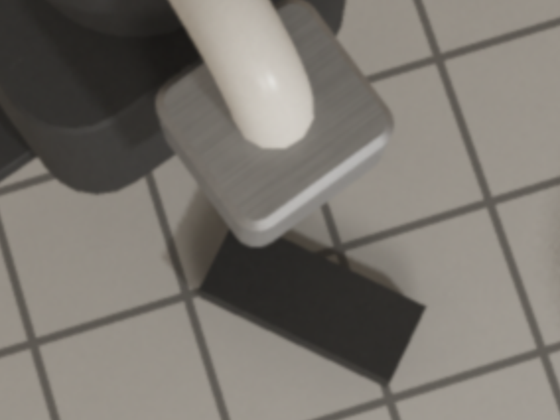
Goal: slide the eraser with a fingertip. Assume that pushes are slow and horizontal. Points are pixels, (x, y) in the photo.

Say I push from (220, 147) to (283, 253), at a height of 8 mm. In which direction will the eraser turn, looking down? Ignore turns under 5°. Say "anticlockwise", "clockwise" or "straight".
anticlockwise
